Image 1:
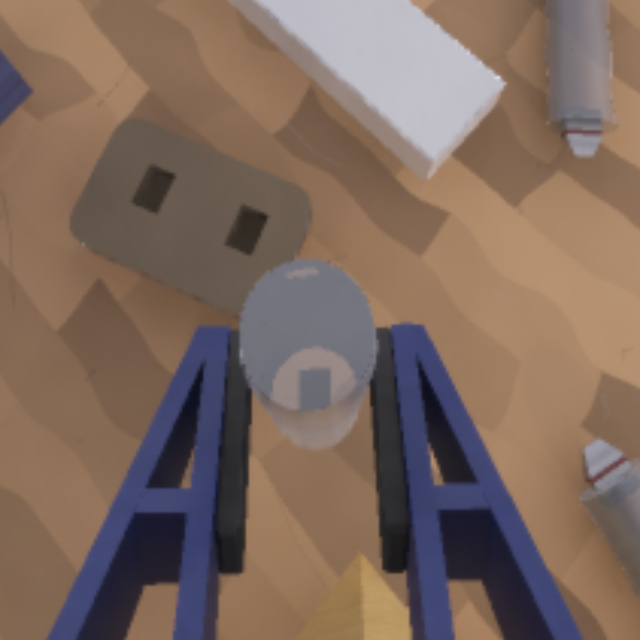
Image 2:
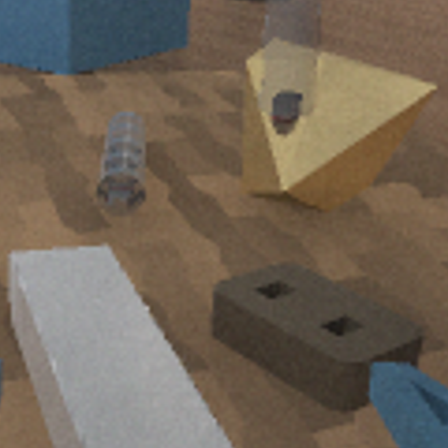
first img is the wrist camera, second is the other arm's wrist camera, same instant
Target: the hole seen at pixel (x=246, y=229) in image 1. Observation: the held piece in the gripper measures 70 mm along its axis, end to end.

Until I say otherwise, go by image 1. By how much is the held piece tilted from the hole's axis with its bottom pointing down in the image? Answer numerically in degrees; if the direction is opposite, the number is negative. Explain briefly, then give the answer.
Bottom at [315, 401]
50 mm back along its center line: [310, 360]
If it were straight, that would be at [315, 384]
The difference has a component of 24.1 px up in the image
At about 10.86 px/mm, that's 24.1 / 10.86 = 2.2 mm
Its back end leans asin(2.2 / 50) = 3° that way, so its bottom points down in the image
So: 3
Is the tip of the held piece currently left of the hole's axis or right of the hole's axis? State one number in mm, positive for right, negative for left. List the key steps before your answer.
Bottom at [315, 401], hole at [246, 229]
Gap along the axis ≈ 24.1 mm
Pushed straight in, it lands at [315, 406]
Its miss has a component of 71.2 px right
Scale that way ≈ 5.81 px/mm
Offset = 71.2 / 5.81 = 12.3 mm
So: 12.3
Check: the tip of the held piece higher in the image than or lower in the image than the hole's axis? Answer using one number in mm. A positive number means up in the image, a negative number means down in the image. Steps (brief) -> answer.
Bottom at [315, 401], hole at [246, 229]
Gap along the axis ≈ 24.1 mm
Pushed straight in, it lands at [315, 406]
Its miss has a component of 176.2 px down in the image
Scale that way ≈ 6.21 px/mm
Offset = 176.2 / 6.21 = 28.4 mm
So: -28.4
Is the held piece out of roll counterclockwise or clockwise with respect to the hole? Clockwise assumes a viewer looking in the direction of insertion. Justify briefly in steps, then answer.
Across its bottom, its midline runs from [308, 401] to [323, 401]
Matched to the hole, that would run from [308, 398] to [322, 404]
So it's rolled about 24° counterclockwise
So: Counterclockwise
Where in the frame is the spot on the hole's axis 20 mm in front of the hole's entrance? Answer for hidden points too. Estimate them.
[239, 206]
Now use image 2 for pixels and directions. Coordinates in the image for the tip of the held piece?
[284, 133]
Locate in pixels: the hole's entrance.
[275, 290]
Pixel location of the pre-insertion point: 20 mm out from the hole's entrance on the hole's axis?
[285, 197]
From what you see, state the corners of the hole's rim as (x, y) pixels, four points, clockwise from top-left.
[252, 289], [280, 281], [298, 290], [270, 299]
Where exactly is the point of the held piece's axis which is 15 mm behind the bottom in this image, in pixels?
[289, 68]
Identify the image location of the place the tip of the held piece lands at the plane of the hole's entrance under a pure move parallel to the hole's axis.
[275, 233]
